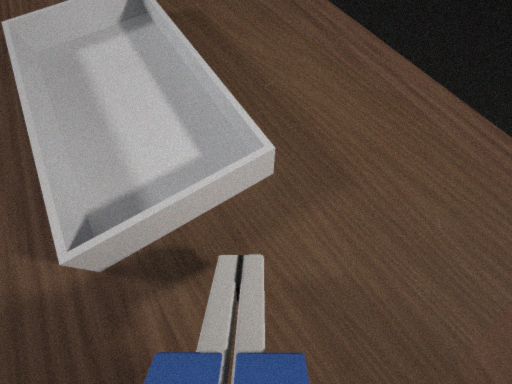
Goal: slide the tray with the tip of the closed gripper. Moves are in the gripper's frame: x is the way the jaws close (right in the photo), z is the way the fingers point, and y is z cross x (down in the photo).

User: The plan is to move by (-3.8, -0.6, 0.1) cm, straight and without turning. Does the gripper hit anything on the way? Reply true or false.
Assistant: false

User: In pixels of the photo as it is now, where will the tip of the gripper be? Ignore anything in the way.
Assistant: (157, 252)

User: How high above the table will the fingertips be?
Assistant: 2.4 cm
